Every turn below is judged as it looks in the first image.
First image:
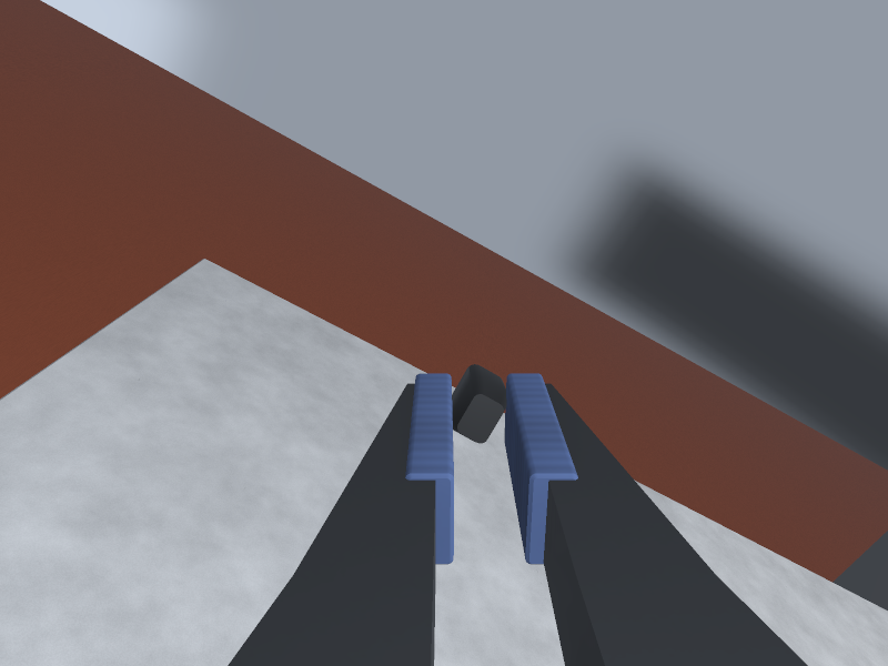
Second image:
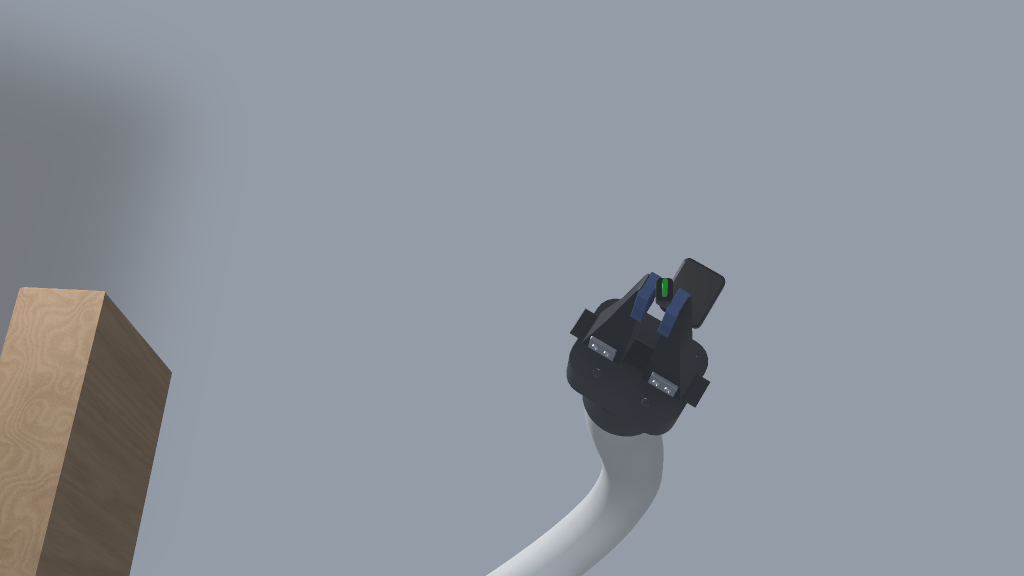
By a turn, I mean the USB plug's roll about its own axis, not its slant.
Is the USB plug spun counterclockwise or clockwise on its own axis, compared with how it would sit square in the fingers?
clockwise
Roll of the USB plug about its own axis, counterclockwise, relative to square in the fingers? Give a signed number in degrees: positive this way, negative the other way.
-30
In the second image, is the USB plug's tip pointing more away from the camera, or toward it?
toward
